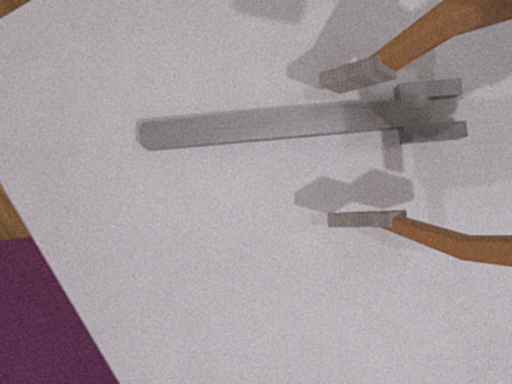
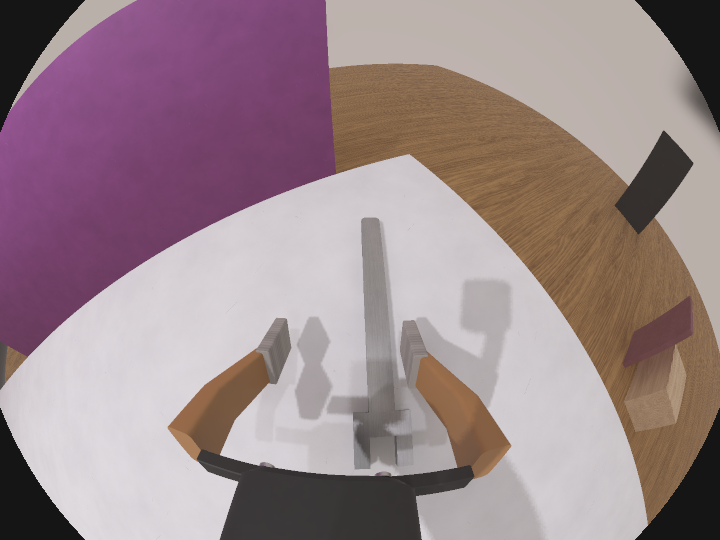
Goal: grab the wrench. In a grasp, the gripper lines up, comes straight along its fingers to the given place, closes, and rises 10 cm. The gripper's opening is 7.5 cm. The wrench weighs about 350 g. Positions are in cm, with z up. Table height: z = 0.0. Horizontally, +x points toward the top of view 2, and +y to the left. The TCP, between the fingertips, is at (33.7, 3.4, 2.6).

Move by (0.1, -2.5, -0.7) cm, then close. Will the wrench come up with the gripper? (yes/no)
no

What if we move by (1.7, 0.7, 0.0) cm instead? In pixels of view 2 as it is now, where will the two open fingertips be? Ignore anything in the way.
(282, 310) and (389, 313)

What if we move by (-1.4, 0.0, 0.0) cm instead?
(287, 353) and (402, 356)

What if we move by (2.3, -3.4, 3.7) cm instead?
(336, 278) and (463, 278)

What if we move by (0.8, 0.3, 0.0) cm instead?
(286, 322) and (395, 324)
